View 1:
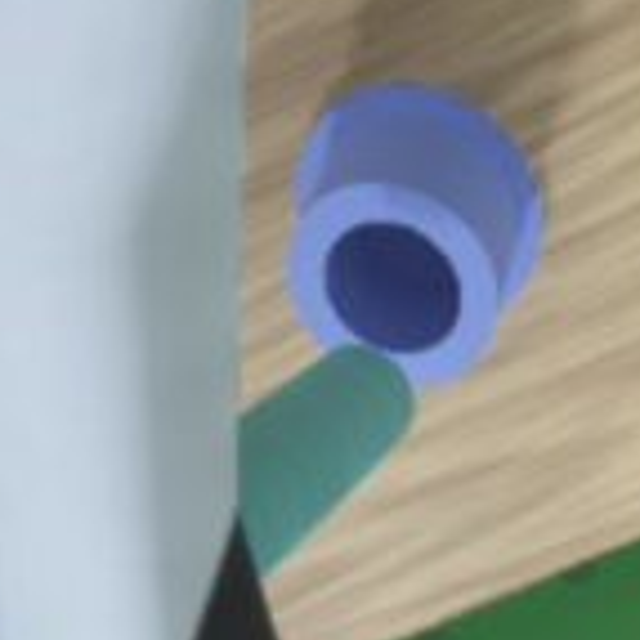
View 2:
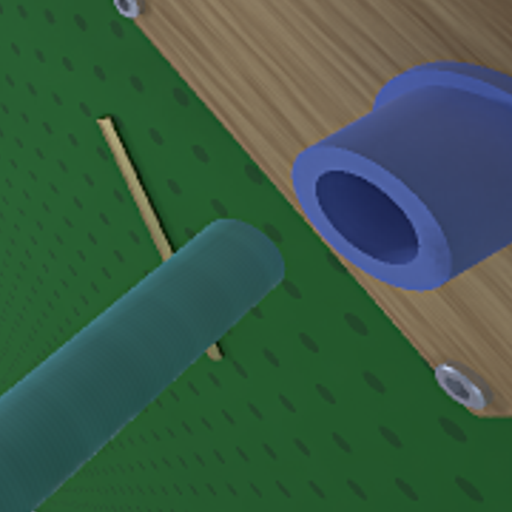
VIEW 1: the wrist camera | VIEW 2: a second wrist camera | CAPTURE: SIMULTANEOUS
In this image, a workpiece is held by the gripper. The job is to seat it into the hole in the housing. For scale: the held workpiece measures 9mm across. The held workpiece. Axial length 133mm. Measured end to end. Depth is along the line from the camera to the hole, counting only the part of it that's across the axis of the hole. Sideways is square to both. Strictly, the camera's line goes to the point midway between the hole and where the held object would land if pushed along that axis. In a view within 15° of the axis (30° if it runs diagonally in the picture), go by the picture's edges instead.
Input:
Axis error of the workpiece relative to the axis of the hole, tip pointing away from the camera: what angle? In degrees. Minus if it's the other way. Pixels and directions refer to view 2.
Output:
16

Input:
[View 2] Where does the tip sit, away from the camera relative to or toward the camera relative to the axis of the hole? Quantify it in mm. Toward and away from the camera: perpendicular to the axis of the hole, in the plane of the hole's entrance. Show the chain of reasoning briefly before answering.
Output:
View 2: tip at (243, 252), hole at (363, 217)
View 1: tip at (361, 400), hole at (393, 289)
Let g be the gap along the axis, d the offset away from view 2's camera, and s the offset downward in view 2
s ≈ -3.0 mm
In view 2 it looks 11.8 mm out along the axis: 0.84 g + 0.54 d + 0.01 s = 11.8
In view 1 it looks 0.6 mm across the axis (right is positive): 0.83 d + 0.56 s = 0.6
Solving: g = 12.3 mm, d = 2.7 mm
Answer: 2.7 mm away

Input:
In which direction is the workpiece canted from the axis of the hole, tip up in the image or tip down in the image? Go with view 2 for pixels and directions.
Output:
up
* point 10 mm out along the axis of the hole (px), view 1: (373, 344)
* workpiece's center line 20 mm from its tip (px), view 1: (299, 452)
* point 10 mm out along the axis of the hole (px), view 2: (290, 260)
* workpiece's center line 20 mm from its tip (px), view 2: (133, 349)
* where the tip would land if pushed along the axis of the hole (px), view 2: (330, 202)
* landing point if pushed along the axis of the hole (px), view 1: (385, 331)

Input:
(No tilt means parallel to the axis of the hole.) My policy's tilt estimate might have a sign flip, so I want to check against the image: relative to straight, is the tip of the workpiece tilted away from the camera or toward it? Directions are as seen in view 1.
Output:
The tip is tilted away from the camera.

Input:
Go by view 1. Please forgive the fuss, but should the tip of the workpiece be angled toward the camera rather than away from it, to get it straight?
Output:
Yes
